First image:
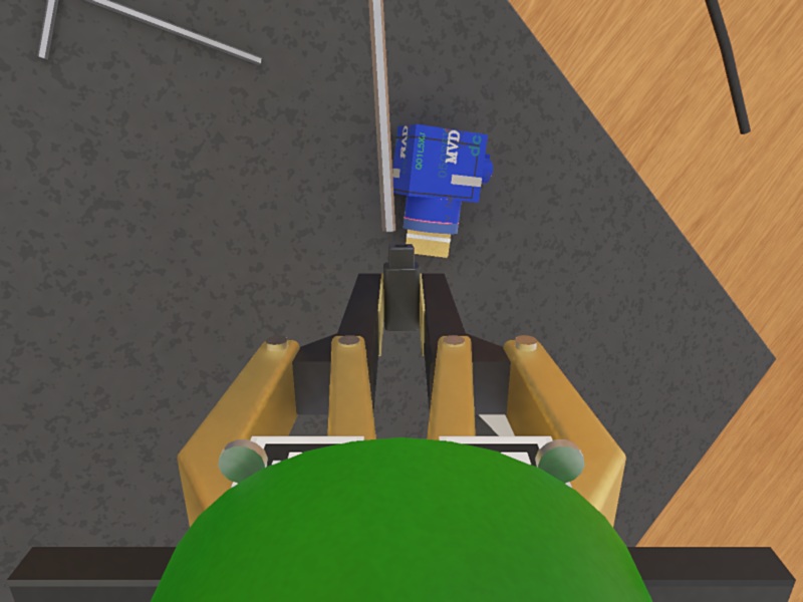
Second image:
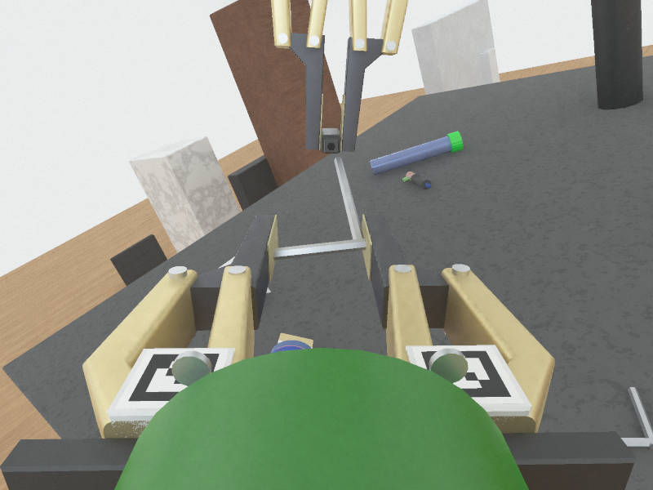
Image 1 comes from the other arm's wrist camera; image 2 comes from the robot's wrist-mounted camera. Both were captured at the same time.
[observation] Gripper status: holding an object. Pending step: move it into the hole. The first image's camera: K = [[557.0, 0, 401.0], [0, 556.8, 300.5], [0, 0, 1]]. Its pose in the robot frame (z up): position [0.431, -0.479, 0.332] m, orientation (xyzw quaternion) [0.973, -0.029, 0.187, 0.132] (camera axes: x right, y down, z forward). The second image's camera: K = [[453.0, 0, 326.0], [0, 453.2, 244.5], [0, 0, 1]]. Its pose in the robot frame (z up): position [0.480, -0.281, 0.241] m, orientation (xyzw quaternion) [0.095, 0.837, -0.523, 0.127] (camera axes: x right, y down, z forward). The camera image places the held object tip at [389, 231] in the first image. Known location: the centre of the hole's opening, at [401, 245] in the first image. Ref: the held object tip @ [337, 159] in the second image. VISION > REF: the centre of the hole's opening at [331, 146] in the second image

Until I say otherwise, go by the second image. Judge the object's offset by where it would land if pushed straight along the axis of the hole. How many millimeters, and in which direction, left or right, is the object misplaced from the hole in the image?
3 mm, right
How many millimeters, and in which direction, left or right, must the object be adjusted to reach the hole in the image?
3 mm, left
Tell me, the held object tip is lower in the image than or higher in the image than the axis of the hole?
Lower
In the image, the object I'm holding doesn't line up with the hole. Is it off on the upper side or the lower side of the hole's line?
lower
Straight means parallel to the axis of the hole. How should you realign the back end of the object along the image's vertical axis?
Tilt it up
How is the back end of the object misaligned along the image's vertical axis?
Tilted down
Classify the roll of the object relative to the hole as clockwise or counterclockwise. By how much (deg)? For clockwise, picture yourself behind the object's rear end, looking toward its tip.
Hard to tell from this view: probably between 11° clockwise and 19° counterclockwise. A closer look or another angle would help.
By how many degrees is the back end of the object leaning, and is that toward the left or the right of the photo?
2°, toward the right.
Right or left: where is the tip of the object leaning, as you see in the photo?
left
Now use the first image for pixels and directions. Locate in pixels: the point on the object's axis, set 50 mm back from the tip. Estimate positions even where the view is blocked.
[378, 48]
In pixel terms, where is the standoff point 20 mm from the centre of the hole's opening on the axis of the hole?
[400, 173]
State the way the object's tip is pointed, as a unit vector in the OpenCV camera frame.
[0.05, 0.98, 0.20]
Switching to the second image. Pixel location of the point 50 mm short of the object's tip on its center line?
[348, 202]
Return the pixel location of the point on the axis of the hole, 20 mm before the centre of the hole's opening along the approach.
[332, 156]
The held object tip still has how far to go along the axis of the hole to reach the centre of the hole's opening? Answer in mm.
3 mm
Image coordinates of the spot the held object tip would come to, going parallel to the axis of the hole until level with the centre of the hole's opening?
[337, 158]
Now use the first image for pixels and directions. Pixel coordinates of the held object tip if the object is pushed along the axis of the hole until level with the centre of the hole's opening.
[389, 242]
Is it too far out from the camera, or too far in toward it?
Too far out from the camera, 6 mm.
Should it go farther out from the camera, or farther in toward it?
Farther in toward the camera, 6 mm.
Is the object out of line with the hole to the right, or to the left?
left
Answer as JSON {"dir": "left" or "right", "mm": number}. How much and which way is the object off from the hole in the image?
{"dir": "left", "mm": 3}
